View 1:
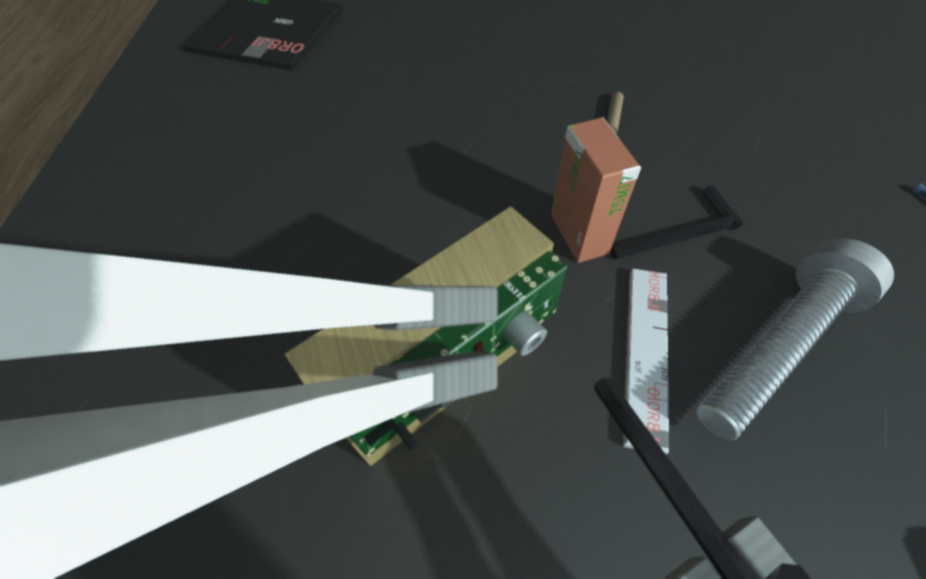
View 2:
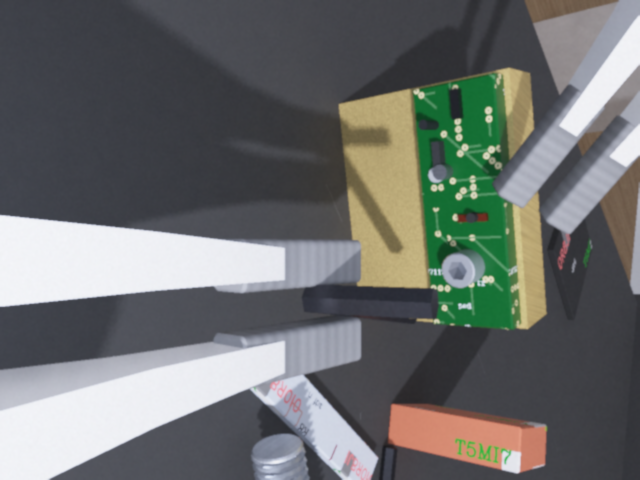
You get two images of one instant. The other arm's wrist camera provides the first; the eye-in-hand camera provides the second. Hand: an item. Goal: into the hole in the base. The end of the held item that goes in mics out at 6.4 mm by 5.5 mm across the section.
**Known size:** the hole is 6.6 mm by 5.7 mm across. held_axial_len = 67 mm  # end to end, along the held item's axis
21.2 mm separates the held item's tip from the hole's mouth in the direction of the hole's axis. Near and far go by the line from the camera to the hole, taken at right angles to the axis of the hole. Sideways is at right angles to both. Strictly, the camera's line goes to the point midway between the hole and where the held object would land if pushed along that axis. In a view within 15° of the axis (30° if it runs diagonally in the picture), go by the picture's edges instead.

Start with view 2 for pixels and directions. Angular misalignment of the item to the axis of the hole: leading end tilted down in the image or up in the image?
Down

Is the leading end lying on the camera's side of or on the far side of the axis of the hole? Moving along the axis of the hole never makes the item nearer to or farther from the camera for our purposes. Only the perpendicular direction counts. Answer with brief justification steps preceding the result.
View 2: leading end at (409, 314), hole at (457, 270)
View 1: leading end at (601, 383), hole at (534, 343)
Let g be the gap along the axis, d the offset away from view 2's camera, and s the offset downward in view 2
s ≈ 5.8 mm
In view 2 it looks 18.0 mm out along the axis: 0.45 g + 0.89 d - 0.03 s = 18.0
In view 1 it looks 22.9 mm out along the axis: 0.96 g + 0.26 d - 0.01 s = 22.9
Solving: g = 21.3 mm, d = 9.7 mm
Final answer: Far side

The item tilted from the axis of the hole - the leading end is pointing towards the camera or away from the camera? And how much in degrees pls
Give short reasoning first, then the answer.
Leading end at (409, 314)
50 mm back along its center line: (348, 303)
If it were straight, that would be at (303, 368)
The difference has a component of 56.8 px towards the camera
At about 3.35 px/mm, that's 56.8 / 3.35 = 17.0 mm
Its back end leans asin(17.0 / 50) = 20° that way, so its leading end points away from the camera
Final answer: Away, 20 degrees
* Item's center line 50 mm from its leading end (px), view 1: (715, 545)
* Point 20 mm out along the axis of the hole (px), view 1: (581, 391)
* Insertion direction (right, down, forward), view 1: [-0.62, -0.65, 0.44]
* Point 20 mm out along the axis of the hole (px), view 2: (428, 283)
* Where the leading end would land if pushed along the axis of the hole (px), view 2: (441, 298)
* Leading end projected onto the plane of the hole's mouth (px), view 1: (553, 335)

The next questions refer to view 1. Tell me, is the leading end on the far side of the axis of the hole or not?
Yes
